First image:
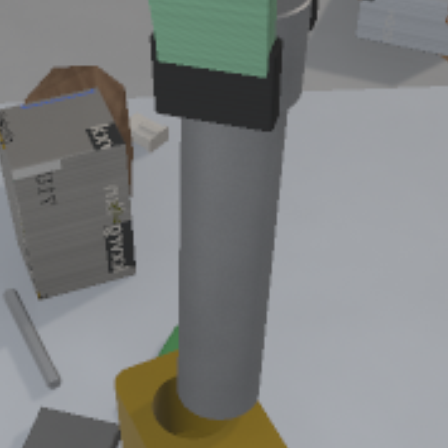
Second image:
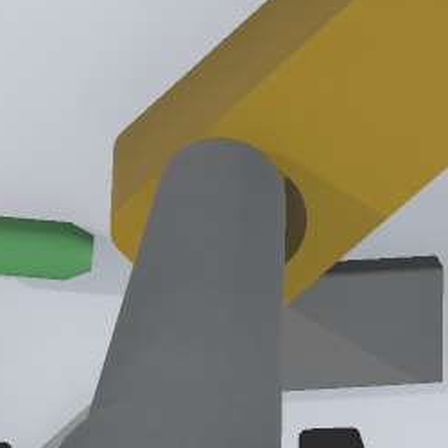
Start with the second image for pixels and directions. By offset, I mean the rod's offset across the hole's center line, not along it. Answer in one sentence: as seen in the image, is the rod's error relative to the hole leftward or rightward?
Its error is leftward.
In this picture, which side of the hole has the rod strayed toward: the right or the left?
It has strayed toward the left.
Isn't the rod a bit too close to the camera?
Yes
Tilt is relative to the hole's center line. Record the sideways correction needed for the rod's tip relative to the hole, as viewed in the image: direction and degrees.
Left, 7°
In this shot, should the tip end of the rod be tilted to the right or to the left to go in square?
It should be tilted to the left.
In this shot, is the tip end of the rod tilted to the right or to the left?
It's tilted to the right.
